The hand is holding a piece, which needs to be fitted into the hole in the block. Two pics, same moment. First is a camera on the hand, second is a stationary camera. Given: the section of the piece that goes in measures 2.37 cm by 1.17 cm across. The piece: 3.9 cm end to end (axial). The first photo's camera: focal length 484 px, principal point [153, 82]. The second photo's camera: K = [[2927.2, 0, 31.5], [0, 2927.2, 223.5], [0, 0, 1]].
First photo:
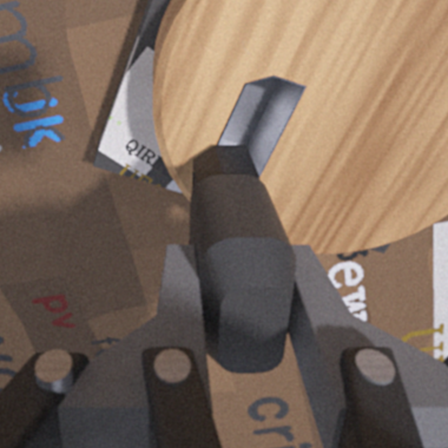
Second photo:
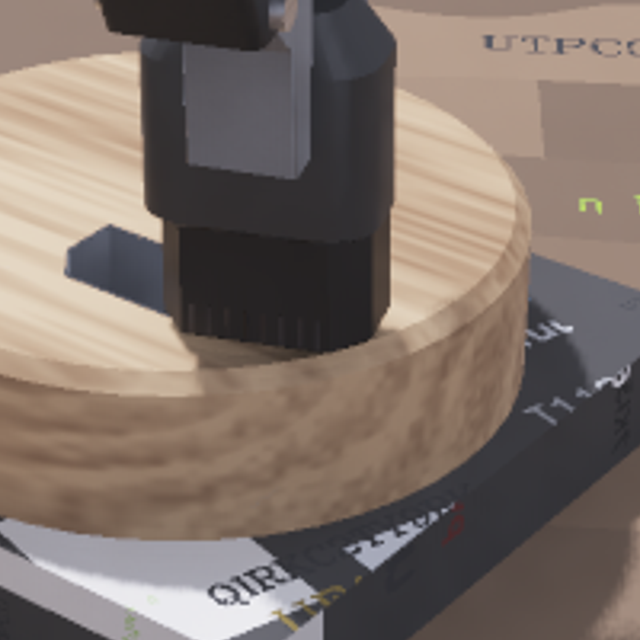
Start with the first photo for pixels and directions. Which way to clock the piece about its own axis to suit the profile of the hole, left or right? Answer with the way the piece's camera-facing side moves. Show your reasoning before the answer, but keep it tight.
Across its tip, its midline runs from [191, 190] to [242, 189]
Matched to the hole, that would run from [193, 183] to [240, 197]
So it's rolled about 20° left
Final answer: Right
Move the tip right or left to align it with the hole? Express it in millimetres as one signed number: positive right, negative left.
+12.3
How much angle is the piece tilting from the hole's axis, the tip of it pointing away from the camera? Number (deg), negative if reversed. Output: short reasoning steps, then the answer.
If it were straight, the piece would be seen about 36° from end-on
It's seen about 34° from end-on
Its tail end leans 36 - 34 = 2° toward the camera, so its tip points away from the camera
Final answer: +2
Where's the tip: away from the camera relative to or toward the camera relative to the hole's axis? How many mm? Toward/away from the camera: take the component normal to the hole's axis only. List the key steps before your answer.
The first photo: tip at [217, 190], hole at [255, 126]
The second photo: tip at [270, 319], hole at [158, 277]
Let g be the gap along the axis, d the offset away from the first photo's camera, and s the offset to the right in the first photo
s ≈ -12.3 mm
In the first photo it looks 10.4 mm out along the axis: 0.5 g + 0.86 d + 0.1 s = 10.4
In the second photo it looks -4.7 mm out along the axis: 0.87 g - 0.01 d + 0.5 s = -4.7
Solving: g = 1.8 mm, d = 12.5 mm
Final answer: Away, 12.5 mm
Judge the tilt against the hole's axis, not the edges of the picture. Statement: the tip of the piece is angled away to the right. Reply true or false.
false
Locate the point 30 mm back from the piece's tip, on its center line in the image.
[242, 288]
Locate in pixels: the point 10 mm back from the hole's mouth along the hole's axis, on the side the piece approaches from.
[265, 149]
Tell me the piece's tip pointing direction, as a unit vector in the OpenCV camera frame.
[-0.02, -0.36, 0.93]
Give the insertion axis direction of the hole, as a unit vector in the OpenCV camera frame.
[0.00, -0.38, 0.92]
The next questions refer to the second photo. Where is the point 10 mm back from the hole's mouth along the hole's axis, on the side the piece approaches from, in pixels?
[157, 199]
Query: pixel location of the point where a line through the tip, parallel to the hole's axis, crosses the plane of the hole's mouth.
[270, 333]
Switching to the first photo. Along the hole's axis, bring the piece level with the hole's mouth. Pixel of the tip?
[216, 185]
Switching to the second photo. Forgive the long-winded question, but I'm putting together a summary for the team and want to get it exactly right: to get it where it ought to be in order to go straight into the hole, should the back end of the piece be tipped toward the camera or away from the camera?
Toward
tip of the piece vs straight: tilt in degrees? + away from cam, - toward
-2°
